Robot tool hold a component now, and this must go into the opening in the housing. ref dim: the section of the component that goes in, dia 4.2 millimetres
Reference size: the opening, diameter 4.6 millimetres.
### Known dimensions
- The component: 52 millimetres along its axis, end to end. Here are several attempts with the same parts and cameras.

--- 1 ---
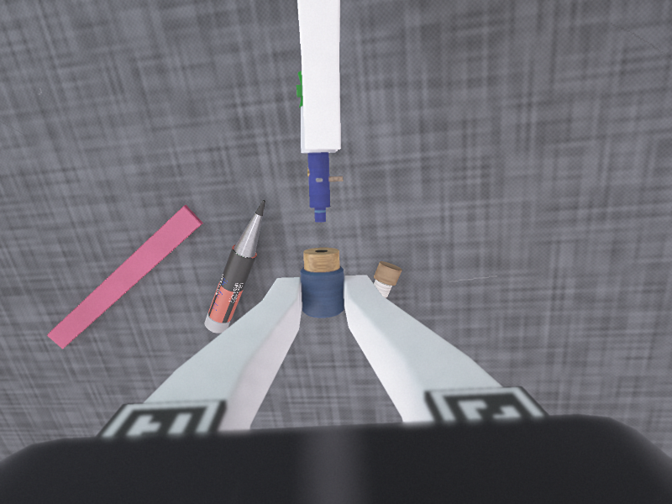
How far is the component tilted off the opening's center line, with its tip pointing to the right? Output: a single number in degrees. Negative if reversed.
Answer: 0

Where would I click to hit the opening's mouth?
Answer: (321, 251)

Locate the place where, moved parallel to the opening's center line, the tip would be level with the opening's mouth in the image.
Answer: (321, 251)

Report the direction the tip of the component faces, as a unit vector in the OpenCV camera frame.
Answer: [0.02, 0.98, 0.21]

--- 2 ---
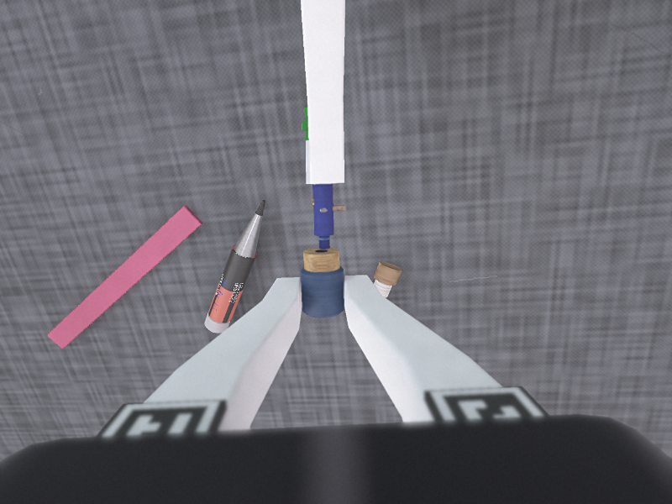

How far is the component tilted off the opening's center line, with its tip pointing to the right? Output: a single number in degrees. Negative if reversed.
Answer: 0

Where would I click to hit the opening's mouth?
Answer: (321, 251)

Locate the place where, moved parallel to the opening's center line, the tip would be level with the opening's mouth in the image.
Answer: (324, 248)

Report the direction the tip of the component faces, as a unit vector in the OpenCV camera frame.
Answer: [0.02, 0.98, 0.21]

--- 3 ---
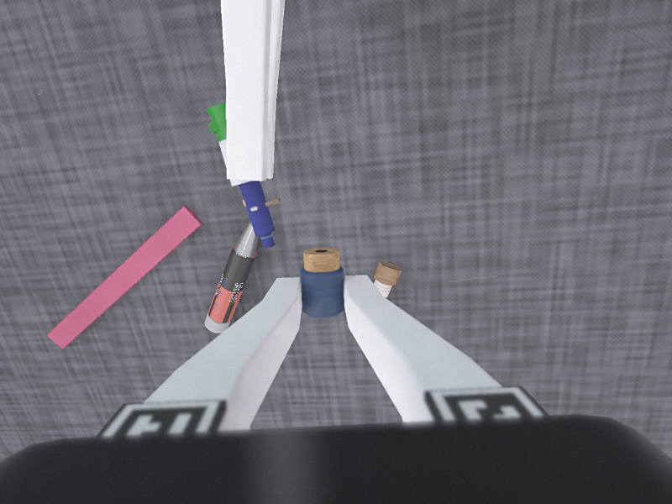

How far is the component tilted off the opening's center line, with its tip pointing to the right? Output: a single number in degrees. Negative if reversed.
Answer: +14

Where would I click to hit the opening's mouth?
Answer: (321, 251)

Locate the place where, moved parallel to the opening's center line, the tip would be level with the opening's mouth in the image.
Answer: (270, 252)

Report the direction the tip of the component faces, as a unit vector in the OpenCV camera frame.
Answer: [0.27, 0.94, 0.22]
